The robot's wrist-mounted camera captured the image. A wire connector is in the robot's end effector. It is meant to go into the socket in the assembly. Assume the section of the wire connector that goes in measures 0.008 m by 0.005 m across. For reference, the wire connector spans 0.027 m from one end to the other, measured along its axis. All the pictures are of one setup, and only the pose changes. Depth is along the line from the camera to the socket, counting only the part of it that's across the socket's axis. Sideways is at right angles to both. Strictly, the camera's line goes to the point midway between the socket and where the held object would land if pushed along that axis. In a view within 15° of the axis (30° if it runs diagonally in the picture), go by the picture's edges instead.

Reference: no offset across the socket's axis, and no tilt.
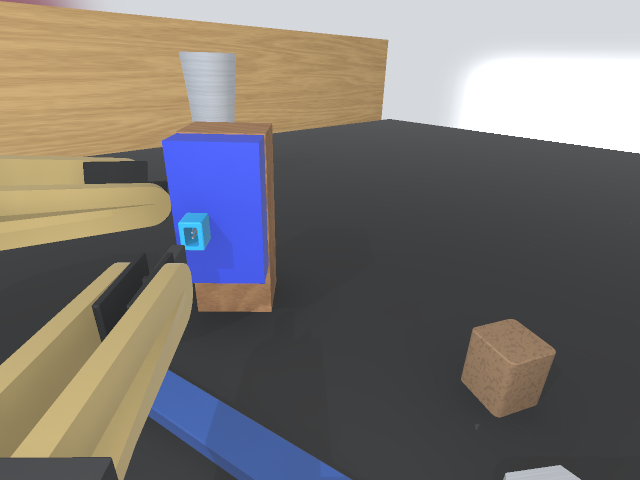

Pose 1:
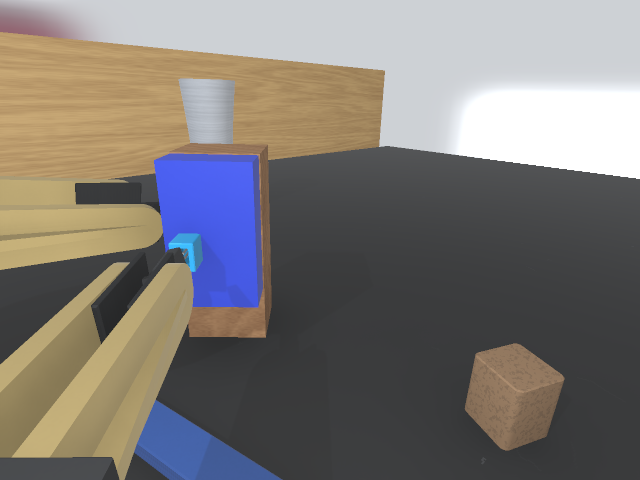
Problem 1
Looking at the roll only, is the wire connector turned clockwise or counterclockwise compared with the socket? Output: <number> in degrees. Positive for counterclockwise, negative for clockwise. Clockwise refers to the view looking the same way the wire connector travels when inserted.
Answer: 13

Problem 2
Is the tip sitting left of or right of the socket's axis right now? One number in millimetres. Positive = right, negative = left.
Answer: 1.1

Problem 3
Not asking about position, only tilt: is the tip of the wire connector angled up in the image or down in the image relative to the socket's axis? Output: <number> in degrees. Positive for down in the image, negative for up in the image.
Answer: 0
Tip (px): (177,257)
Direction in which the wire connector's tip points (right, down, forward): [-0.08, -0.36, 0.93]
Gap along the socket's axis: 7.7 mm

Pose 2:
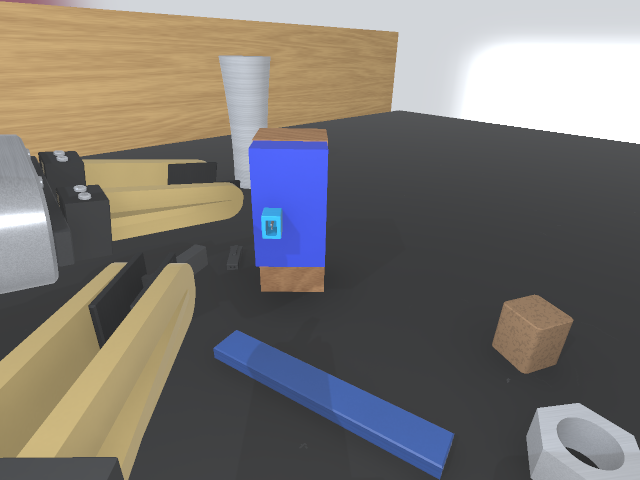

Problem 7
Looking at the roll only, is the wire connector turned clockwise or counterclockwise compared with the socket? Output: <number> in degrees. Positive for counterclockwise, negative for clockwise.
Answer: 0

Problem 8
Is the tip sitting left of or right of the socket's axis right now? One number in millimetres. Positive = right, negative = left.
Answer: -24.0
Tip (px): (201,254)
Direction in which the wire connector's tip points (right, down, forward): [0.36, -0.42, 0.84]
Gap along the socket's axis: 48.8 mm

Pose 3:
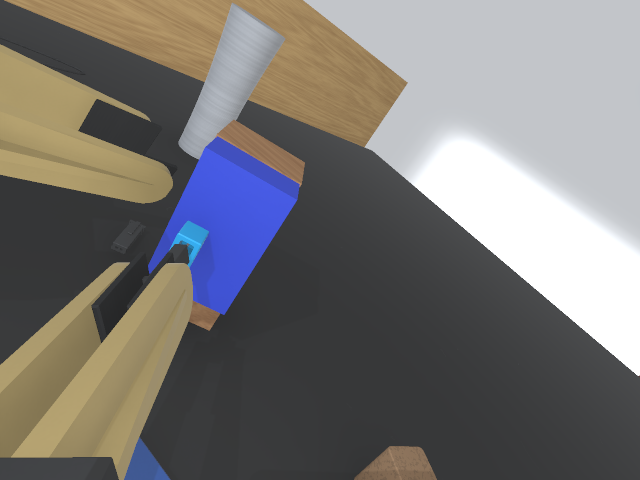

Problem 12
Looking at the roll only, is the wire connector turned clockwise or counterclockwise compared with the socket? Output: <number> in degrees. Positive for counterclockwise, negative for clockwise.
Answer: 30

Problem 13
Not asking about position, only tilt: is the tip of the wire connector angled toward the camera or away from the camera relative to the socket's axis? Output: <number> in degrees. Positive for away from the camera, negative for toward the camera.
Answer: 1
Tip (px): (182,253)
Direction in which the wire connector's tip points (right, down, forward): [0.02, -0.43, 0.90]
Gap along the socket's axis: 1.7 mm
